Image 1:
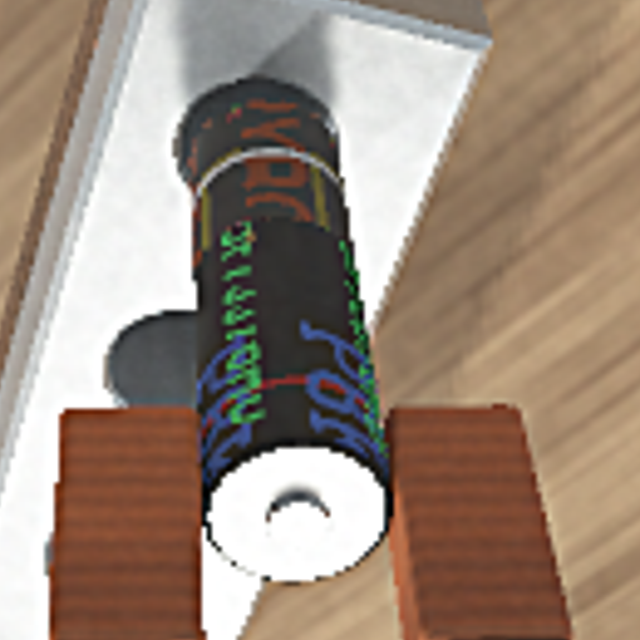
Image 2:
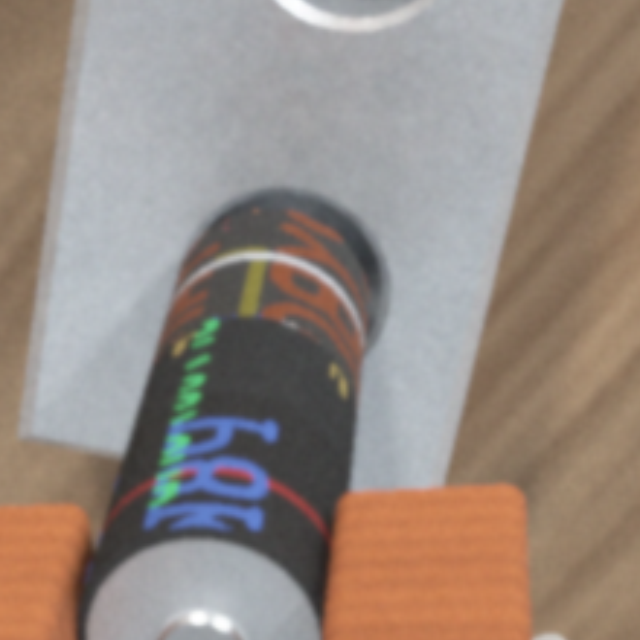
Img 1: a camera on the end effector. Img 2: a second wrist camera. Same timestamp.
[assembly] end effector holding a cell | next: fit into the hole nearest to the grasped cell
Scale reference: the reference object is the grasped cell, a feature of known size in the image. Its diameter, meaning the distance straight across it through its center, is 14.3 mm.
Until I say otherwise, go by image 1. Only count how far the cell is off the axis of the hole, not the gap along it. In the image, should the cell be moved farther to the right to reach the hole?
No
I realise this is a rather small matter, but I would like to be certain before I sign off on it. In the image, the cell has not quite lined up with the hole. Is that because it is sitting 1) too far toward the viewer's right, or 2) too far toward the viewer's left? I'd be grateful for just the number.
1
